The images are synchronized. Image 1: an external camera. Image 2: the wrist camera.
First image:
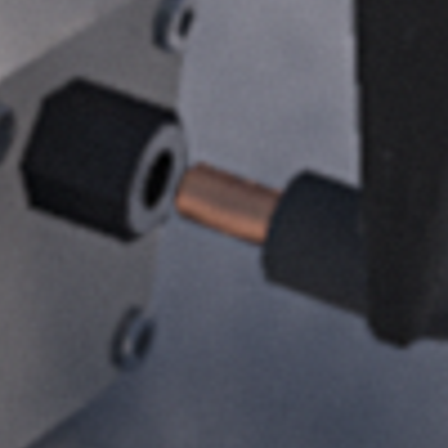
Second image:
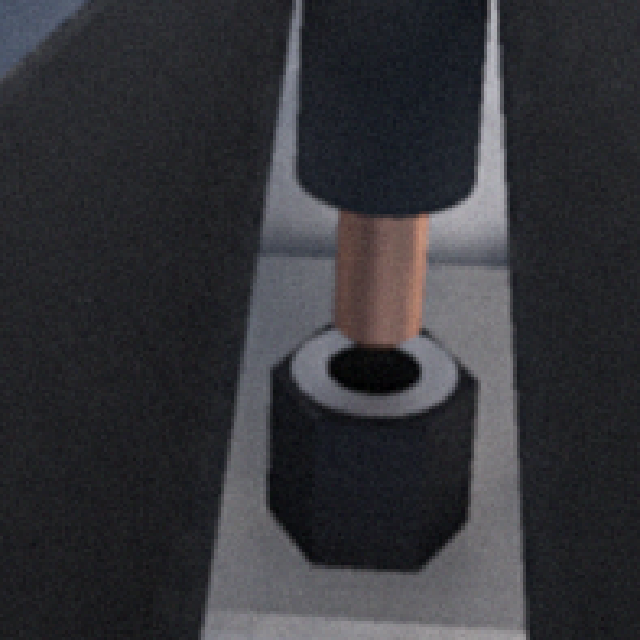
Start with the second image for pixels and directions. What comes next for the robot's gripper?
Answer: It's lined up and straight, so push it straight in.
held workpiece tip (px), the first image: x=184, y=187
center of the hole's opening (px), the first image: x=157, y=179
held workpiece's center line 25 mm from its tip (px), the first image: x=428, y=277
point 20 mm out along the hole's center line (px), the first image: x=352, y=248
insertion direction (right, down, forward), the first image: [-0.84, -0.27, 0.47]
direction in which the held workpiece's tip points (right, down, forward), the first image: [-0.83, -0.27, 0.48]
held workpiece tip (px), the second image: x=376, y=332
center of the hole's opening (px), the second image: x=374, y=369
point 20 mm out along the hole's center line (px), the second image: x=388, y=79
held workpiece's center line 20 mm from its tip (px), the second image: x=393, y=36
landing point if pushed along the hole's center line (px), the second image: x=374, y=370
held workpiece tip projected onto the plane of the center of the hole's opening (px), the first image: x=157, y=178

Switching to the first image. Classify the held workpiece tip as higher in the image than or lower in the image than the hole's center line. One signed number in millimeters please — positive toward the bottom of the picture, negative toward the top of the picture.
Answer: -0.1
